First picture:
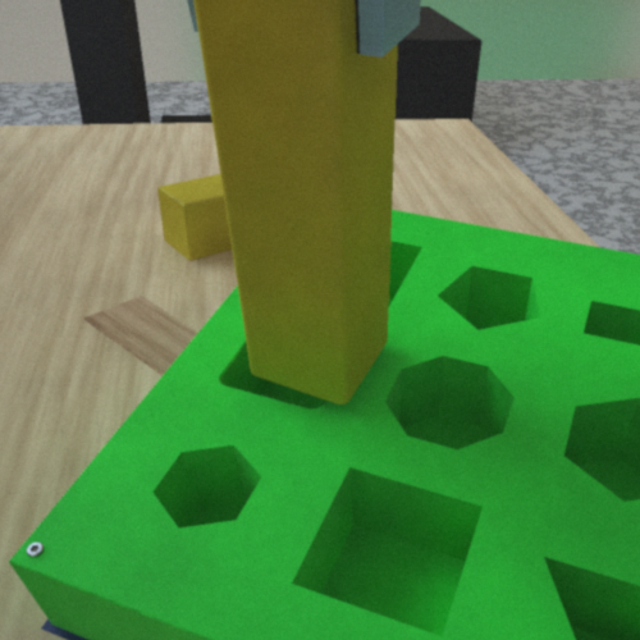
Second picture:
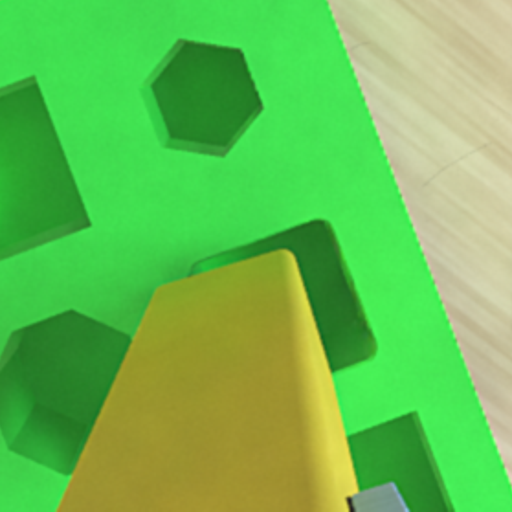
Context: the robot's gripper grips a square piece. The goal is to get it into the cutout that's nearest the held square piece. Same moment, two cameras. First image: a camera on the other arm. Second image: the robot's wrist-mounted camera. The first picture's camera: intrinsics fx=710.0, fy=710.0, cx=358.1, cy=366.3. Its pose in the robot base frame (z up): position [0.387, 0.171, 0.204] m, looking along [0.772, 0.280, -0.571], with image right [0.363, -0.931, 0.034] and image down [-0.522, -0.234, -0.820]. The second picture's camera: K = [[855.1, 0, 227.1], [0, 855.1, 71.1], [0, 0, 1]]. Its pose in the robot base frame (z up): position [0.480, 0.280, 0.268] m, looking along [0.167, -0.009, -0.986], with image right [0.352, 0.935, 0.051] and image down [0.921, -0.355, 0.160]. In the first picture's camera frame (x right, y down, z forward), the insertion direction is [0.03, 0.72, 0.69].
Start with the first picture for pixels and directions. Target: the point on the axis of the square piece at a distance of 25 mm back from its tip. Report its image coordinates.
(317, 302)

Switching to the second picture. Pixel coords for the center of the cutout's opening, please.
(282, 312)

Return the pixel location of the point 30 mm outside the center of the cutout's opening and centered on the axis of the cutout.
(289, 349)

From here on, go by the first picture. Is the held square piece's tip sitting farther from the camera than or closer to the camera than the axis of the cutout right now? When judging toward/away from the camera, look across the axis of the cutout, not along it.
Closer

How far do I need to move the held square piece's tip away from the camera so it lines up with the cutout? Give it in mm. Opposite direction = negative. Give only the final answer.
4.6

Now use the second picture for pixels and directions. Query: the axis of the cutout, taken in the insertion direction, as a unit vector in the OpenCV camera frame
[0.01, 0.00, 1.00]

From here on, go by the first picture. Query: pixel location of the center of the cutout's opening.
(290, 359)

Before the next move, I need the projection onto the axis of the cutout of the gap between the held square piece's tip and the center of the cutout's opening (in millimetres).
4.0

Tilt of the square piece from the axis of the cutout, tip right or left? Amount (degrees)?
1° left

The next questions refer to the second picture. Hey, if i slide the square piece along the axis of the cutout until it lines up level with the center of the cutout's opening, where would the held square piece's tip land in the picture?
(242, 332)

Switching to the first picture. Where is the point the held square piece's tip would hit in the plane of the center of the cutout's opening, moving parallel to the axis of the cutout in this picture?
(321, 364)

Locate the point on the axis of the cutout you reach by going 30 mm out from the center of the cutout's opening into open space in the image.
(282, 294)

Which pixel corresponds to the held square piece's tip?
(320, 356)

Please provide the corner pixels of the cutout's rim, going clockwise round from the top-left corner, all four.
(266, 314), (360, 337), (318, 410), (216, 382)

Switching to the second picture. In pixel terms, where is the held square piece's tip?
(242, 336)

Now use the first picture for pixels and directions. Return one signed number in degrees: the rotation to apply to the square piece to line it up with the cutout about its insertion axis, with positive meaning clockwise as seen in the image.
-4

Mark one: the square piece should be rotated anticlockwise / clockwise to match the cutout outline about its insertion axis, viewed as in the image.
anticlockwise

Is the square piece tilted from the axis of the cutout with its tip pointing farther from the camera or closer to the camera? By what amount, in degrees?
1° farther

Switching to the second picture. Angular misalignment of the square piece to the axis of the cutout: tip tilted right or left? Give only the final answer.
Right

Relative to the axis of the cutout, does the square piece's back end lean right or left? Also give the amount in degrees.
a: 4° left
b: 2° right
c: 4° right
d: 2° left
d
